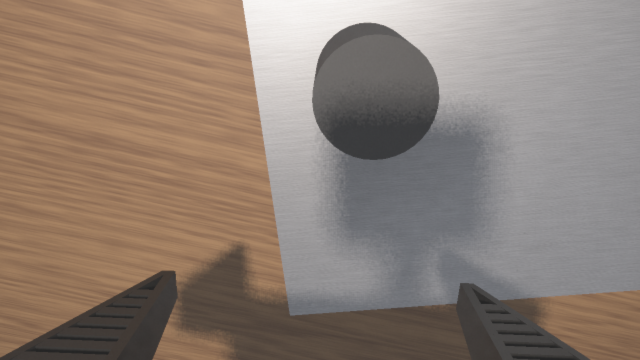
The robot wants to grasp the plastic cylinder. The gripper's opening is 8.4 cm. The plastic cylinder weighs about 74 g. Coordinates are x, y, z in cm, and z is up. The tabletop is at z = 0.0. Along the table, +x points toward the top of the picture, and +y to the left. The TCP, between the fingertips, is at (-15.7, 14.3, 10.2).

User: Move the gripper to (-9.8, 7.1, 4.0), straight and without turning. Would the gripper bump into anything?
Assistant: Yes

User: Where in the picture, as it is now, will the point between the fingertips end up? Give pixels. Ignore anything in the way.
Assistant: (517, 58)

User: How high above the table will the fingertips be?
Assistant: 4.0 cm

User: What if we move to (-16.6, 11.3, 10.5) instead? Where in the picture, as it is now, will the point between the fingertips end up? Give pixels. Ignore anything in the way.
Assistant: (416, 323)

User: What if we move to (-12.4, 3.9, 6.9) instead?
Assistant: (633, 150)
